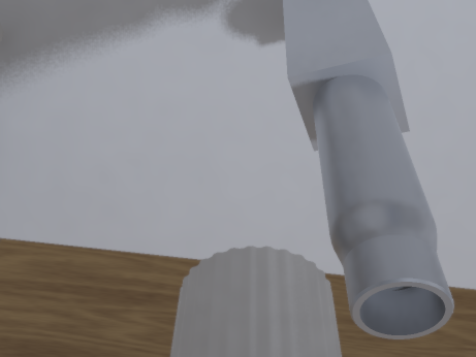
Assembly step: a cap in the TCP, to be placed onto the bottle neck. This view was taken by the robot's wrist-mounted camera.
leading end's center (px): (256, 296)
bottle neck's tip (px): (402, 311)
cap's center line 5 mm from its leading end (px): (256, 322)
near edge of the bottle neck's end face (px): (401, 281)
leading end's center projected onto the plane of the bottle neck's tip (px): (257, 246)
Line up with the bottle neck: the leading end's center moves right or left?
right
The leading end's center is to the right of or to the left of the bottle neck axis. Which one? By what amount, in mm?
left, 35.0 mm
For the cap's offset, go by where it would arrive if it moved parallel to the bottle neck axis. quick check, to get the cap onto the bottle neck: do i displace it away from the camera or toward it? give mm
away from the camera, 31.4 mm
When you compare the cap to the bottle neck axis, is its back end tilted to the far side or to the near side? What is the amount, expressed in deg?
near side, 1°
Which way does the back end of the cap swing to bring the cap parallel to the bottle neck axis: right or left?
left
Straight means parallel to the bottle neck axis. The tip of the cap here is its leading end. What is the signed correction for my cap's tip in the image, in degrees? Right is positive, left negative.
2°
